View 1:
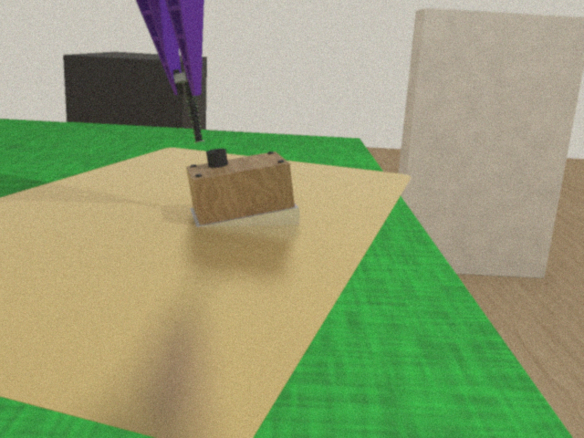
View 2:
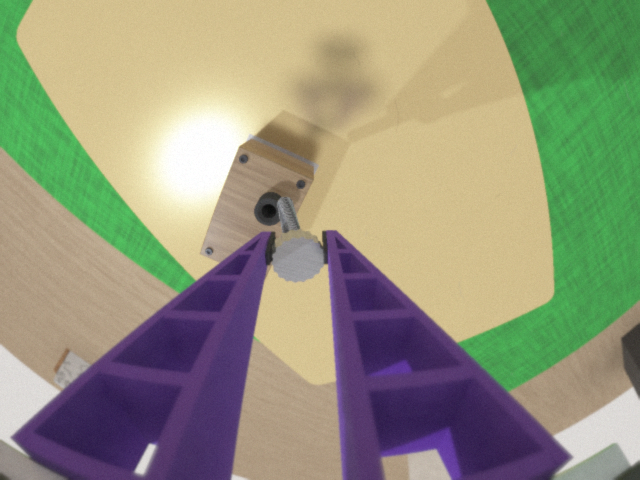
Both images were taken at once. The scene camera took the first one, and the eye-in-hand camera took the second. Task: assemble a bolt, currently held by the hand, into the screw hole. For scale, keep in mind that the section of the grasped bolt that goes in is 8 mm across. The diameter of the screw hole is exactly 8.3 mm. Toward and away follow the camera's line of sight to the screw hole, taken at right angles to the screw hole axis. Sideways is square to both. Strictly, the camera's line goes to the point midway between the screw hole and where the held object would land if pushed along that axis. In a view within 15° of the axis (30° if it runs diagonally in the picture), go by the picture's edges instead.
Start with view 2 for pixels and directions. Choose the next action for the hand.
Swing the bolt's rear end 11 deg to the left, pivoting on its tip. Shift the bolt 7 mm to the left and 10 mm away from the viewer. Then guide it straight in.
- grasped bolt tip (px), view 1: (199, 141)
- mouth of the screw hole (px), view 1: (215, 150)
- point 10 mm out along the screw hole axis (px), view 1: (214, 138)
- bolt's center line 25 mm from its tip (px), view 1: (193, 109)
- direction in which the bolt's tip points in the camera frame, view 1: [0.17, 0.97, 0.15]
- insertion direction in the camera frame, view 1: [0.11, 0.94, 0.33]
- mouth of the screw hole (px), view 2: (268, 212)
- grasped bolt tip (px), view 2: (285, 203)
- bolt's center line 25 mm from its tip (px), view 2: (290, 225)
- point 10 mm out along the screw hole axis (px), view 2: (265, 219)
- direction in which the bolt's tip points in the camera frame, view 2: [-0.19, -0.49, 0.85]
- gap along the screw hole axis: 8 mm
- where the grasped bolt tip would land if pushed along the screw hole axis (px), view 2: (286, 198)
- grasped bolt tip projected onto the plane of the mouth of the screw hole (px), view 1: (200, 151)
